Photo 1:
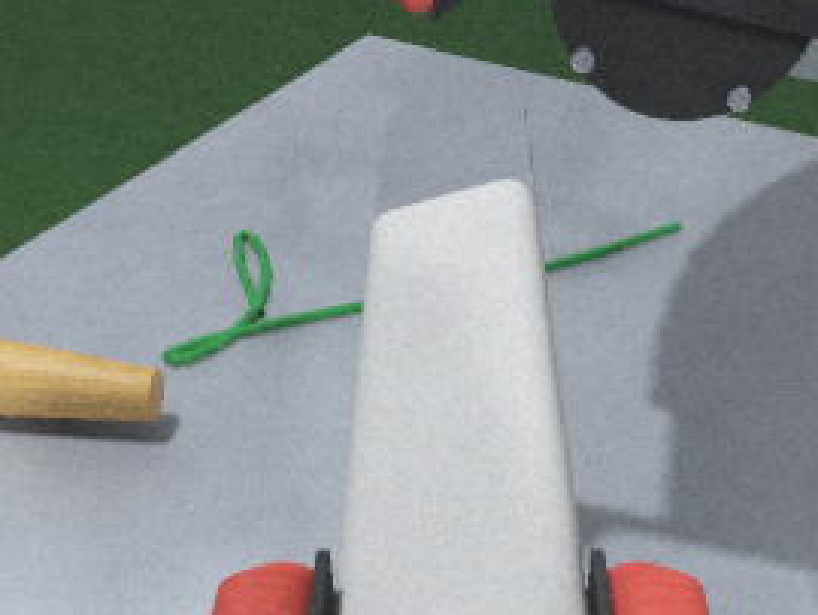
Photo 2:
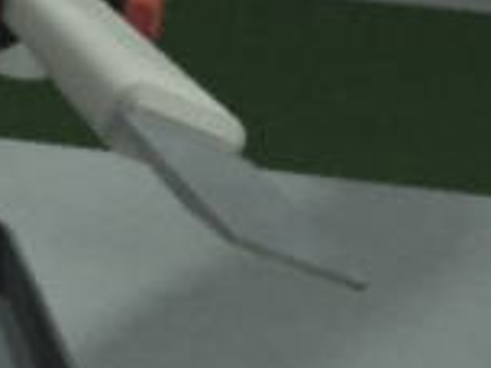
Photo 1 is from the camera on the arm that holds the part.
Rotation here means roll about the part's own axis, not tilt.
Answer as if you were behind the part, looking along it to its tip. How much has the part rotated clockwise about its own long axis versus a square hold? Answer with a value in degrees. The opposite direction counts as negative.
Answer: -16
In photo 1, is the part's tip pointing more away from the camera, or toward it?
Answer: away
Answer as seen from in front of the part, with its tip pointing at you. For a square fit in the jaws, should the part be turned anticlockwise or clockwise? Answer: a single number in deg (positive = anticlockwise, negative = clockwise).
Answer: 16
